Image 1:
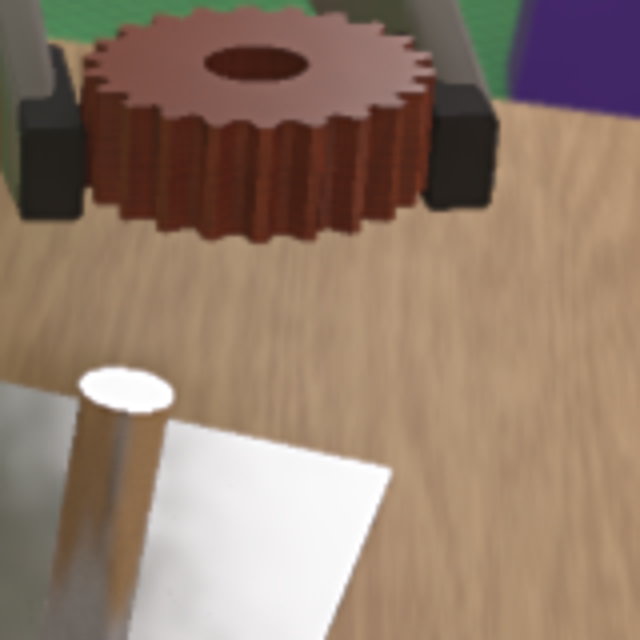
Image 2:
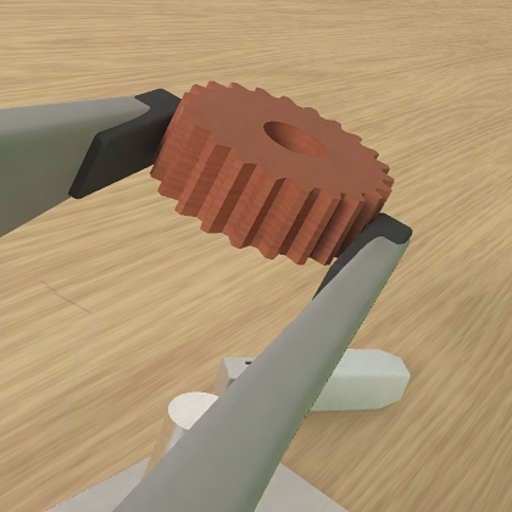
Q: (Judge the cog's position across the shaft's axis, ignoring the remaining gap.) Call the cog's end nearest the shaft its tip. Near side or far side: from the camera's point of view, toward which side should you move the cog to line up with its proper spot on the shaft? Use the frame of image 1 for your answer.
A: Far side

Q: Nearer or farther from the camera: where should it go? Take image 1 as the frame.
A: farther

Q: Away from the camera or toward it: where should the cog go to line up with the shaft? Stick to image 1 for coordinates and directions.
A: Away from it

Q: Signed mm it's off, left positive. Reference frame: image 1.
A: -8.4 mm

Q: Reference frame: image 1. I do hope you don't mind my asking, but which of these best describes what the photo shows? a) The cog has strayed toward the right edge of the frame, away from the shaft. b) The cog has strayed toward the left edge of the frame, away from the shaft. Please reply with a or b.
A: a

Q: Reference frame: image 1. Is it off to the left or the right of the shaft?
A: right

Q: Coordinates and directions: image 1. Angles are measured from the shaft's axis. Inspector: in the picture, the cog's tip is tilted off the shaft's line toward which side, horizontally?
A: Right
